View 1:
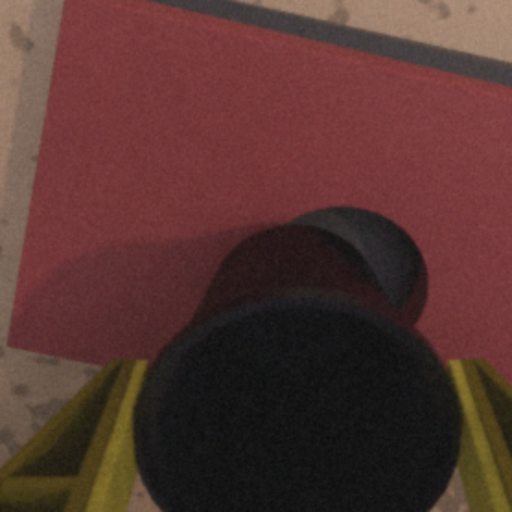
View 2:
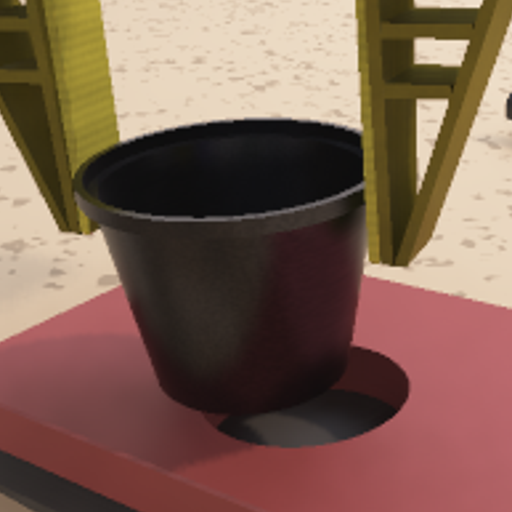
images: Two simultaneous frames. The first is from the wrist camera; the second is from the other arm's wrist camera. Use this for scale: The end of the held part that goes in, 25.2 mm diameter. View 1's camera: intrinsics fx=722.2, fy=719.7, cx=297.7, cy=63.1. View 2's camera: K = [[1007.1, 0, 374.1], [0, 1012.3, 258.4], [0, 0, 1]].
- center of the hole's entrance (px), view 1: [340, 287]
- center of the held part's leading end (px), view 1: [294, 299]
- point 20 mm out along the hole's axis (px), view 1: [349, 371]
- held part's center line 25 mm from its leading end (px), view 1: [297, 423]
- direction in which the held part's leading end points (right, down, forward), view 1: [-0.02, -0.27, 0.96]
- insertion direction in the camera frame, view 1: [0.00, -0.24, 0.97]
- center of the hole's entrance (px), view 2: [305, 389]
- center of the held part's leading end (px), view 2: [253, 362]
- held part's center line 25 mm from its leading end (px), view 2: [236, 183]
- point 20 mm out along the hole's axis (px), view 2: [293, 247]
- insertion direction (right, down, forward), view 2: [0.04, 0.93, 0.37]
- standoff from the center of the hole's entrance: 3 mm
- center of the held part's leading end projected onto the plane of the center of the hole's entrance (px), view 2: [255, 383]
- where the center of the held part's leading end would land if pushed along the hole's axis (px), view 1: [294, 288]

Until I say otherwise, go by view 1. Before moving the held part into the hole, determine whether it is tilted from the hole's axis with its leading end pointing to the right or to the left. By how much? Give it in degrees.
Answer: left, 1 degree

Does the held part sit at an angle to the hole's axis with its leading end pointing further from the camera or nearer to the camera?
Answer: nearer

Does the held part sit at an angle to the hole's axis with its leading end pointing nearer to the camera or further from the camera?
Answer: nearer

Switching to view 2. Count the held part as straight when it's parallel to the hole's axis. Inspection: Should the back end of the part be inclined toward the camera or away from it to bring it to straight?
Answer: The back end should be inclined 2° away from the camera.
